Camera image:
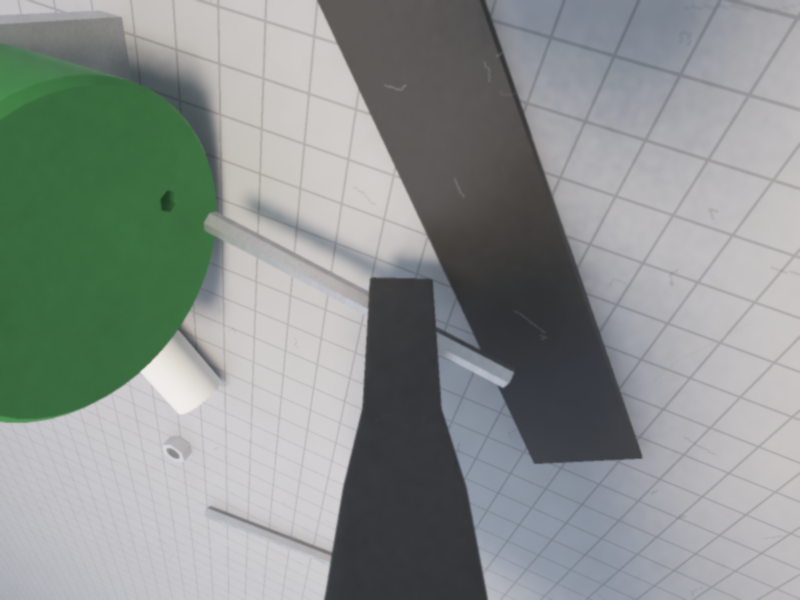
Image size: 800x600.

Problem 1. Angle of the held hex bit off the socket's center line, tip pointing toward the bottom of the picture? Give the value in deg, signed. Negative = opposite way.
-8
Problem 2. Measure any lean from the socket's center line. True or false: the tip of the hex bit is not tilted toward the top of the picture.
False
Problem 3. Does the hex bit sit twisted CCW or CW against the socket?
It sits twisted 15° CCW.
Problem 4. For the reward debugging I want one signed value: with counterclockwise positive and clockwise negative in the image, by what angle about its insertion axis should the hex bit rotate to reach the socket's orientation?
-15°
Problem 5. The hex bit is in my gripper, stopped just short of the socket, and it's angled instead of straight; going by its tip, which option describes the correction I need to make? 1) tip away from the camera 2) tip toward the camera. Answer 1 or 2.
1
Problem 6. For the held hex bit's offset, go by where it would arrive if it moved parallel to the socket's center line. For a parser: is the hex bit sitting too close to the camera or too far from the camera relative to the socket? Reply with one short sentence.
It is too far from the camera.
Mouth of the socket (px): x=168, y=201
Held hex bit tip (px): x=209, y=220
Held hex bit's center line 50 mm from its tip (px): x=411, y=326
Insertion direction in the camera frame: [-0.93, -0.33, 0.17]
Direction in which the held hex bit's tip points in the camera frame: [-0.89, -0.46, 0.05]
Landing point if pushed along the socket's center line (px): x=176, y=208
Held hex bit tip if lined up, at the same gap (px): x=202, y=213
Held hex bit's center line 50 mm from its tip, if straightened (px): x=423, y=295
